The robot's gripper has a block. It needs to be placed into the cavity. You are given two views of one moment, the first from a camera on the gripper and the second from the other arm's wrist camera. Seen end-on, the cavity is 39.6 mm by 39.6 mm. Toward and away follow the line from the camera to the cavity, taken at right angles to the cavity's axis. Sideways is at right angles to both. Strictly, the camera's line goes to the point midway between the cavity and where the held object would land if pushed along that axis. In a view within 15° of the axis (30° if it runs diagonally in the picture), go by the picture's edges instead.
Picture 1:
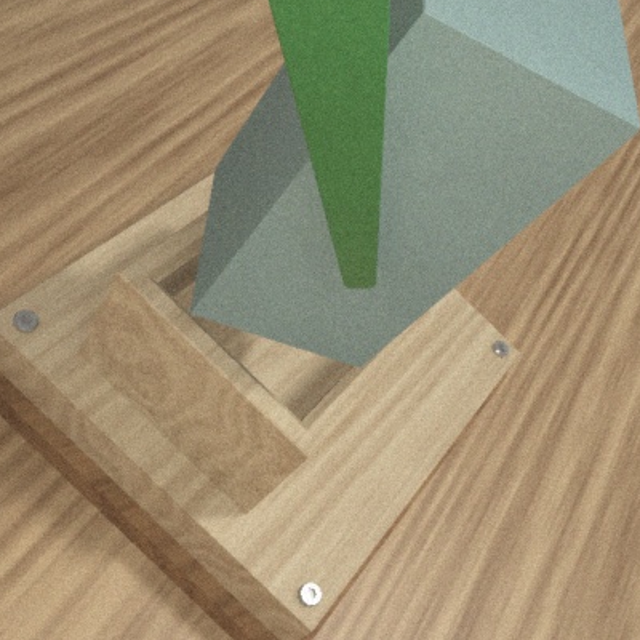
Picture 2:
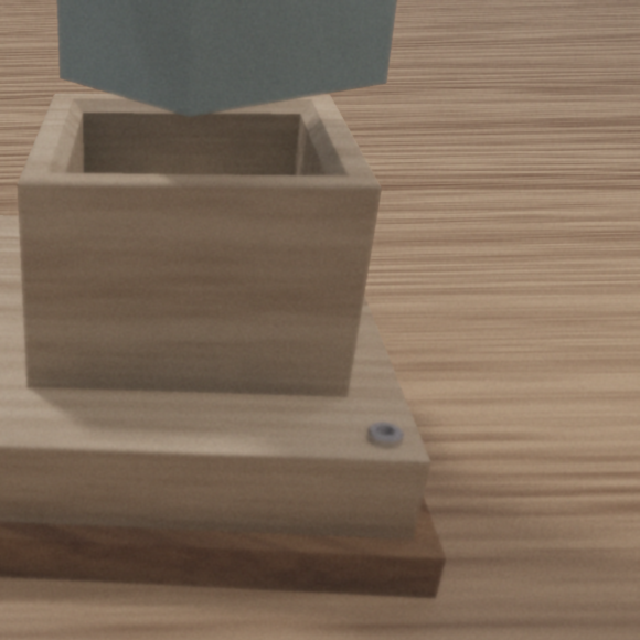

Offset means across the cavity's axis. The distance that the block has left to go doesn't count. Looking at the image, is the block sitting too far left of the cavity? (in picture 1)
Yes

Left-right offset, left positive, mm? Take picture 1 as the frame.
4.5 mm

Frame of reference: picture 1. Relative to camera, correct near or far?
Far

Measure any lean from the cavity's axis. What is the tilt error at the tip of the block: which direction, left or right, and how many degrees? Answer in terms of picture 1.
Left, 3°

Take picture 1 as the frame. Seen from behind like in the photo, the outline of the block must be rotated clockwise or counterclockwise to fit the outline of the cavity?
clockwise

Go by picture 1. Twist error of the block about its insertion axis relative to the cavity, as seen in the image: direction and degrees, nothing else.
counterclockwise 34°
